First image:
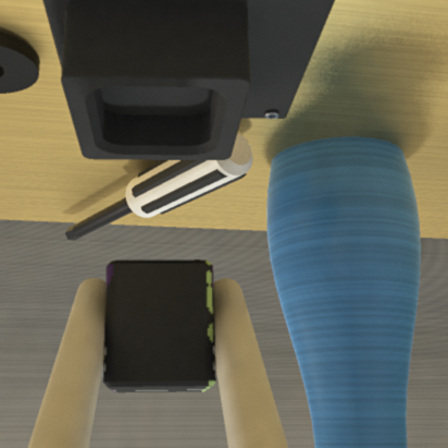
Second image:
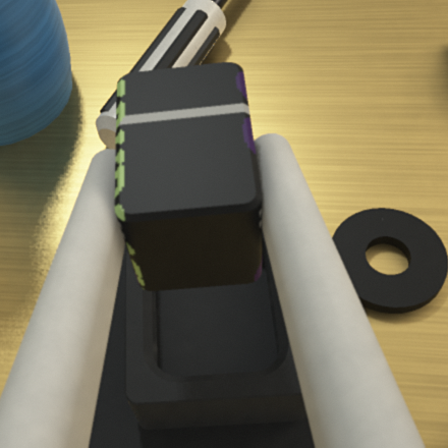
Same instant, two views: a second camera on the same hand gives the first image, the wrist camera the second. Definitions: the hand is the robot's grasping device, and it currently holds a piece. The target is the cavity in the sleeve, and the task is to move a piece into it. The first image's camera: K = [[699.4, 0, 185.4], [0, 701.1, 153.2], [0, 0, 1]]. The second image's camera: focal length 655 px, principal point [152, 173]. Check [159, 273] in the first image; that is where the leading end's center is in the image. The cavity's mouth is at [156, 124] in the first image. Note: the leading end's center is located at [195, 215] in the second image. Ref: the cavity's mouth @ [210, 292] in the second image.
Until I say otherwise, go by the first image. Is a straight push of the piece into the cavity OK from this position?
Yes. It's lined up and straight, so push it straight in.
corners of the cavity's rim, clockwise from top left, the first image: [91, 89], [221, 91], [209, 152], [103, 151]
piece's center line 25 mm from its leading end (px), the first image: [159, 389]
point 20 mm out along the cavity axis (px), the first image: [155, 201]
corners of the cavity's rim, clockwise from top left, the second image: [149, 229], [261, 219], [283, 366], [152, 375]
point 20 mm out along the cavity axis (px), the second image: [205, 251]
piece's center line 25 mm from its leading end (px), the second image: [182, 132]
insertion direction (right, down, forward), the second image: [0.12, 0.59, 0.80]
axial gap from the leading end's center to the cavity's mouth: 37.9 mm
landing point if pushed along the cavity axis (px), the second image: [206, 300]
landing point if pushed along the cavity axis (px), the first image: [161, 121]

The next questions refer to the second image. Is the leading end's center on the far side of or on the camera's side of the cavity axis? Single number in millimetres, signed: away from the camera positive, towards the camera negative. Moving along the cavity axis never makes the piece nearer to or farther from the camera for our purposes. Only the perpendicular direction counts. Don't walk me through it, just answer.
-2.1

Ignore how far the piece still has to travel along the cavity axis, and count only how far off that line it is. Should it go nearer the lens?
No
